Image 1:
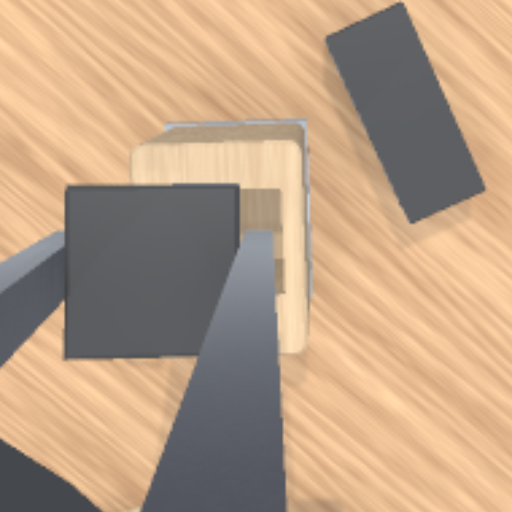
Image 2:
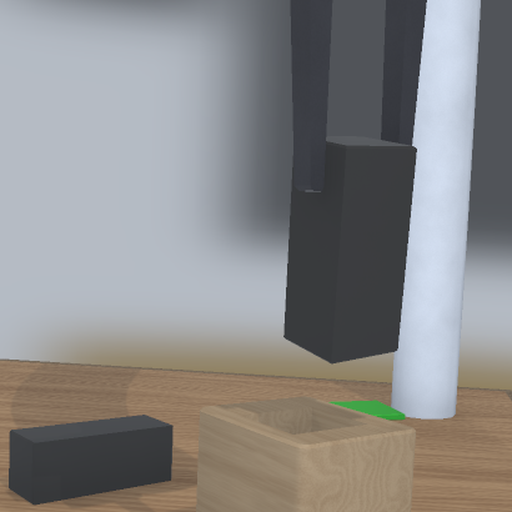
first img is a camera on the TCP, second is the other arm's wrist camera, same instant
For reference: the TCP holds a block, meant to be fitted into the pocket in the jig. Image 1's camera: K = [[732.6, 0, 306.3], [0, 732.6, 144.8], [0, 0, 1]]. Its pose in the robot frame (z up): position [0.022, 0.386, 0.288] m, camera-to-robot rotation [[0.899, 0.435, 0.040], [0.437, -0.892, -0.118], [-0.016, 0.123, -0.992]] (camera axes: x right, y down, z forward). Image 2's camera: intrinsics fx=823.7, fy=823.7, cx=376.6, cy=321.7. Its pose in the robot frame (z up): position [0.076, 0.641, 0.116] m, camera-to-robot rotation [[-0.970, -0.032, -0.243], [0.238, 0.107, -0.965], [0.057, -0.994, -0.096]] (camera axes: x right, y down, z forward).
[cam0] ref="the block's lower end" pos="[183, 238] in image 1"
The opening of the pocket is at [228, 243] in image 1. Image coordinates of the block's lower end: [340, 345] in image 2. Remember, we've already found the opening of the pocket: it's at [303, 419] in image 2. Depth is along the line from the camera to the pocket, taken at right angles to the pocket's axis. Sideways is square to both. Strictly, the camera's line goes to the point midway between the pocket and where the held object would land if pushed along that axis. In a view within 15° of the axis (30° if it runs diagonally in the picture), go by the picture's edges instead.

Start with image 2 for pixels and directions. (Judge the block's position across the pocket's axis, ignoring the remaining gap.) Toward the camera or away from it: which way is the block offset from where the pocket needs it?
Toward
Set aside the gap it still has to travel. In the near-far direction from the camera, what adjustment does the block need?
Move it farther from the camera.
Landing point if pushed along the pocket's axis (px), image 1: [200, 215]
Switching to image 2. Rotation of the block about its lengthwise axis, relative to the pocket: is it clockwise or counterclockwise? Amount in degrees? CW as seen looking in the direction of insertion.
2° clockwise
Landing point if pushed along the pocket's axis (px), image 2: [336, 422]
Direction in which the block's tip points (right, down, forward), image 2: [-0.08, 0.95, 0.30]
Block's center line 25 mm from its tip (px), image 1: [177, 245]
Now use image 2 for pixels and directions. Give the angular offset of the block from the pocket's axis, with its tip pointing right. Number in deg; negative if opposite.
-1
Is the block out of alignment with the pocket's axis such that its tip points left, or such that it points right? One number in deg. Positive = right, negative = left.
-1
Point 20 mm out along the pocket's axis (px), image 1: [220, 259]
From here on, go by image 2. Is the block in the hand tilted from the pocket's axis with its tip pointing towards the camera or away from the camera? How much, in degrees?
12° away
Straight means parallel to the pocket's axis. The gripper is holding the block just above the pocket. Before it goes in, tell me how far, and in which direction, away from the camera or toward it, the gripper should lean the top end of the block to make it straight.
12 degrees, away from the camera
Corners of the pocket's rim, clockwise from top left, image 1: [171, 191], [280, 187], [285, 294], [177, 297]
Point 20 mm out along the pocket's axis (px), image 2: [305, 371]
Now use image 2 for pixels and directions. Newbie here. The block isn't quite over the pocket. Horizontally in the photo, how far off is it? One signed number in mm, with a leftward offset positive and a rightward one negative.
-13.3 mm
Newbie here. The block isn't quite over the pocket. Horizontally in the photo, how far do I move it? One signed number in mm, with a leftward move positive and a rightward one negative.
+13.3 mm
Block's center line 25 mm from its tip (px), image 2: [344, 285]
